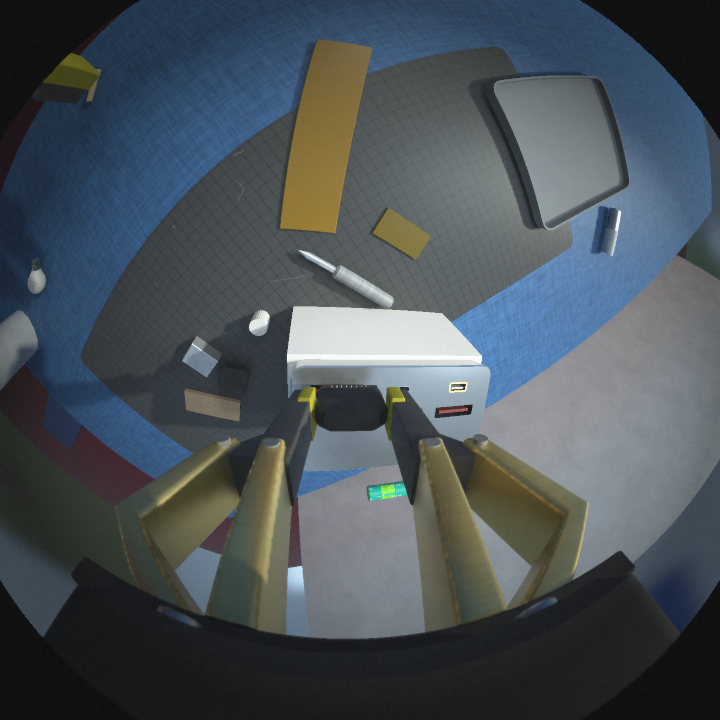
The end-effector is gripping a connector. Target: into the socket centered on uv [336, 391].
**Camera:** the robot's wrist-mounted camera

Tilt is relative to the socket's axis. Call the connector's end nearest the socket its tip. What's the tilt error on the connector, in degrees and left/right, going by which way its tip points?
7° right
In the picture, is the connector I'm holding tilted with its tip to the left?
No
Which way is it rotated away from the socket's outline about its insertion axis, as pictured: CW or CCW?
CCW
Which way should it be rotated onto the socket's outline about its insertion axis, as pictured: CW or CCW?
CW
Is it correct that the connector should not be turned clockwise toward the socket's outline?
No
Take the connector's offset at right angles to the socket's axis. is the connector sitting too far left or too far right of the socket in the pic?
too far right
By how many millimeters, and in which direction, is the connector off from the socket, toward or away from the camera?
1.4 mm toward the camera
